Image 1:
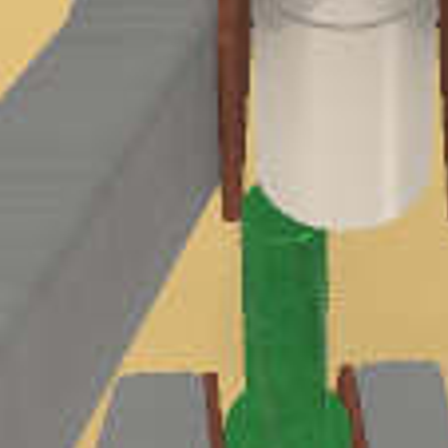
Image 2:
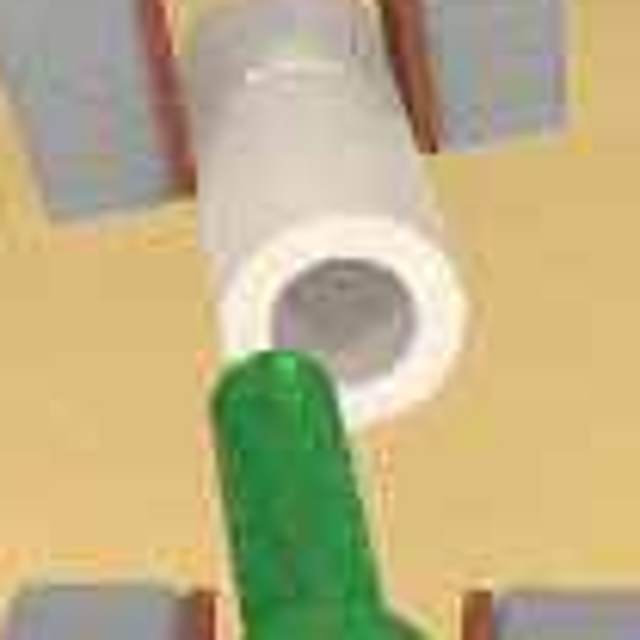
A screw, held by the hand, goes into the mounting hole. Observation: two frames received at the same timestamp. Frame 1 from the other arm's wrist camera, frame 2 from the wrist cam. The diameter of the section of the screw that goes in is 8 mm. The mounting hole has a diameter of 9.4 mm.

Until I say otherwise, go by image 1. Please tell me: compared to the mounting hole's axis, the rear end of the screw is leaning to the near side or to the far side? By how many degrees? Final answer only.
0°
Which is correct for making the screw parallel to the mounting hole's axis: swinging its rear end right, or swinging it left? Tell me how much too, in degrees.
0°
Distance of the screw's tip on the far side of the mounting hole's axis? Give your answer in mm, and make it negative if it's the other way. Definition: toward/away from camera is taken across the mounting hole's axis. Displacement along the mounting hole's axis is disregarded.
0.9
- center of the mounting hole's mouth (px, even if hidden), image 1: (343, 160)
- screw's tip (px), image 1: (283, 206)
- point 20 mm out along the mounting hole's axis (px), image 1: (342, 316)
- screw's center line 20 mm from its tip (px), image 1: (286, 356)
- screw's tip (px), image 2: (272, 402)
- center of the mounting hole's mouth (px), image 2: (343, 323)
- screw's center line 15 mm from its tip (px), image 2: (298, 537)
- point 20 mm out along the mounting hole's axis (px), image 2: (385, 494)
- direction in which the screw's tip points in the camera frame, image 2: [-0.10, -0.37, 0.92]
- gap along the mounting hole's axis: 6.5 mm
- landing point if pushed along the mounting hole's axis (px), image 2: (262, 349)
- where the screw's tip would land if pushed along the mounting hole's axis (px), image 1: (283, 154)
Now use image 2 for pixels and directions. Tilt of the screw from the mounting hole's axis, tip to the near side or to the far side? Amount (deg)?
0°
